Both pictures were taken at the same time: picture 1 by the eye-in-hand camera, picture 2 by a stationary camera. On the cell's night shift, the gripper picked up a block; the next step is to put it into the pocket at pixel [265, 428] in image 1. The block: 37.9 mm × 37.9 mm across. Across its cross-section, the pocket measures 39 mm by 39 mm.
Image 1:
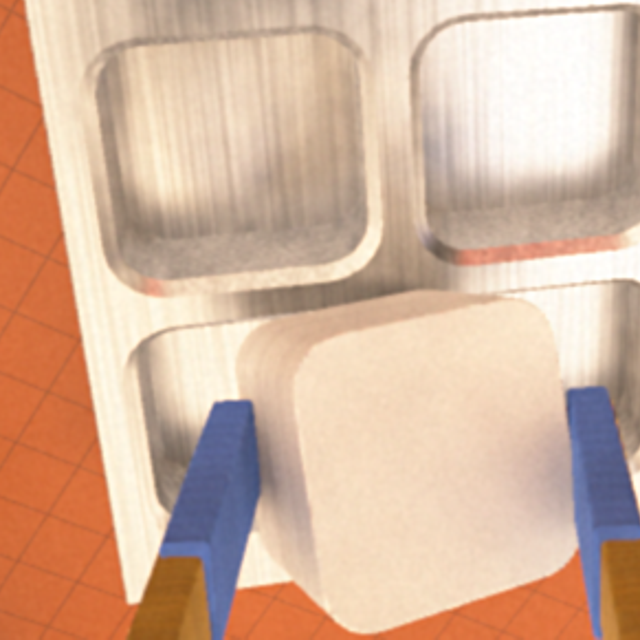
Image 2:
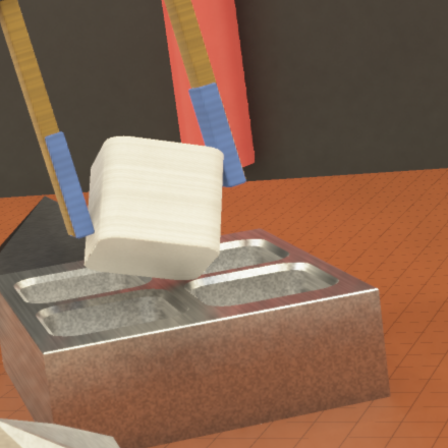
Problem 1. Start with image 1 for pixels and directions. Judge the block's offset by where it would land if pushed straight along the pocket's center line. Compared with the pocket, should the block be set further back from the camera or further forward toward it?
Further back

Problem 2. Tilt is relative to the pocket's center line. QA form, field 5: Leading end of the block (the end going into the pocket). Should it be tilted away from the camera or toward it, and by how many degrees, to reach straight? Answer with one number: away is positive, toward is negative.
-27°

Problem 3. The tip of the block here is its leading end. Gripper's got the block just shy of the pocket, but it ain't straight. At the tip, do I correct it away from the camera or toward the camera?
Toward

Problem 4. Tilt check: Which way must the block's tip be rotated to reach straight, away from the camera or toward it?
The tip must be rotated 27° toward the camera.

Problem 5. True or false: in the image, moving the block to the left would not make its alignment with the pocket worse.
True

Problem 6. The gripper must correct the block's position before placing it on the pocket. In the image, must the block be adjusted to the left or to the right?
To the left

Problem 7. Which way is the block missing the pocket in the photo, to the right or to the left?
It's missing it to the right.

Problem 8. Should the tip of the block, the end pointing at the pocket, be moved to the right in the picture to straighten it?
Yes

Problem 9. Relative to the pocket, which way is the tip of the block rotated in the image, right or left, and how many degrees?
Left, 16 degrees

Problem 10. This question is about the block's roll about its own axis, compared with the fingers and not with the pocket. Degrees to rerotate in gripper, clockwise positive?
+8°

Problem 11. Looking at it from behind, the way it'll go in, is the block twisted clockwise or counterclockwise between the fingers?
counterclockwise

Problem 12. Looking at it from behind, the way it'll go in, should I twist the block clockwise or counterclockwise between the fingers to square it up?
clockwise
